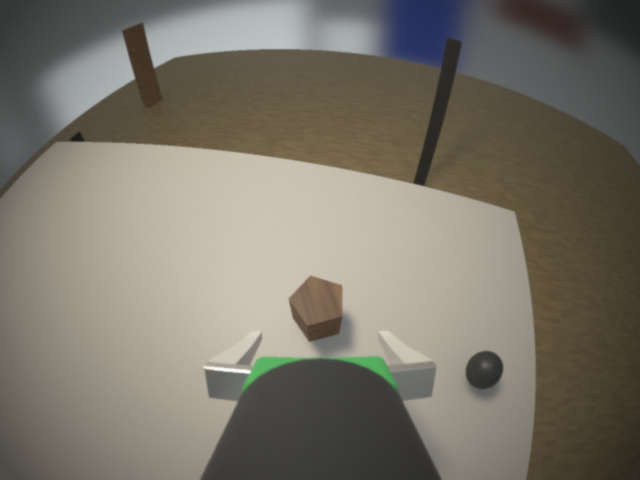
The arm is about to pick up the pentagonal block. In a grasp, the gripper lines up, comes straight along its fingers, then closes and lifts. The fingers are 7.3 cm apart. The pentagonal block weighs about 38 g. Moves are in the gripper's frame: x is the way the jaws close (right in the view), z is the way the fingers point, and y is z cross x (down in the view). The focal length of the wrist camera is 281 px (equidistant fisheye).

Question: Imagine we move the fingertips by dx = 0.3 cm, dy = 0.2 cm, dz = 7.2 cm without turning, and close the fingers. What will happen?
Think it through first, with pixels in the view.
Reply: Open fingertips: (281, 309) and (364, 308)
Their height above the table: 3.0 cm
Way in: clear.
The fingers overlap it by 1.9 cm from their tips.
Width at the pads: 4.1 cm
Once gripped, the pads press on it about 20° from head-on.
Weight: about 38 g
Center of mass: (318, 310)
The pads can hold that.
Answer: It's held firmly, and lifts cleanly.

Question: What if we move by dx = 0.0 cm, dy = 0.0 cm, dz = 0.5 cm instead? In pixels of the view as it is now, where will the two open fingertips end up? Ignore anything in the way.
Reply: (263, 332) and (376, 332)

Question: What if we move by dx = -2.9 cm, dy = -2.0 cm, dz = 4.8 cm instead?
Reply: (237, 289) and (329, 290)
